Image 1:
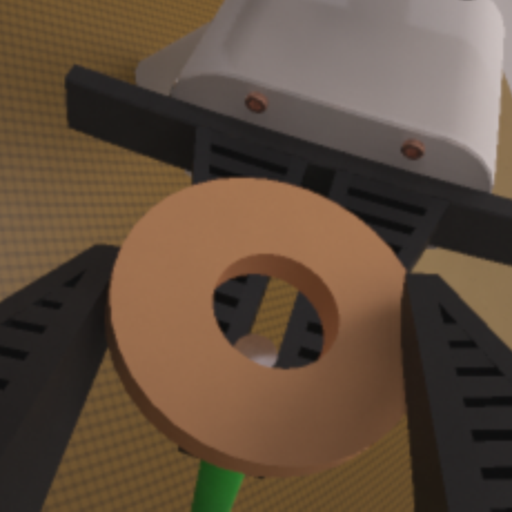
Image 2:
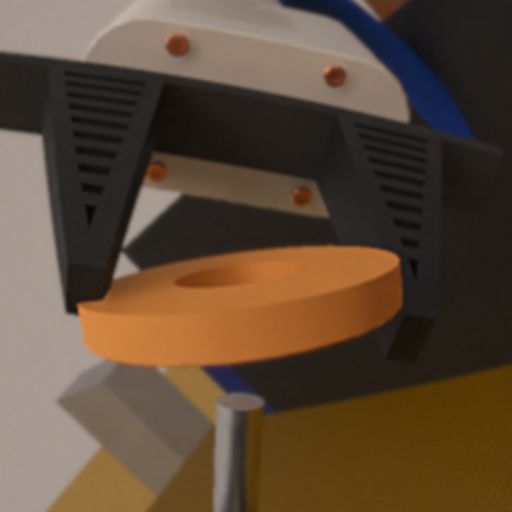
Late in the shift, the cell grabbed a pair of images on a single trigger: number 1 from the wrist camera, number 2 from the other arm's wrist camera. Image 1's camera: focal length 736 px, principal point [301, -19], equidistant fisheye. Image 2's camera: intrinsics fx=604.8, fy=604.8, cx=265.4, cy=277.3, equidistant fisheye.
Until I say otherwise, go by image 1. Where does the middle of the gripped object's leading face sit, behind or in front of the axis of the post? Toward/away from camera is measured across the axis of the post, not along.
in front
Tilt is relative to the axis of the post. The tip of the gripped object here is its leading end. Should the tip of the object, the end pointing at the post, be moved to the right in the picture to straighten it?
Yes
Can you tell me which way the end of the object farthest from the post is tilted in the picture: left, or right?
Right
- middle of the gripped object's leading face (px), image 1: [264, 327]
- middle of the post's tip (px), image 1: [255, 352]
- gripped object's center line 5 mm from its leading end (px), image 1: [276, 310]
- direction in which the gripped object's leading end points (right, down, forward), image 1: [-0.33, 0.76, 0.55]
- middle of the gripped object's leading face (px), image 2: [242, 315]
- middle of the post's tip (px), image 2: [240, 401]
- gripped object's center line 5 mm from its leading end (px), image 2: [237, 276]
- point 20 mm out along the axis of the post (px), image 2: [247, 247]
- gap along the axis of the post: 11 mm
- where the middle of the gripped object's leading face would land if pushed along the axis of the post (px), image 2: [239, 396]
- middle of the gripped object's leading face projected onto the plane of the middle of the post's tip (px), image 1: [253, 363]
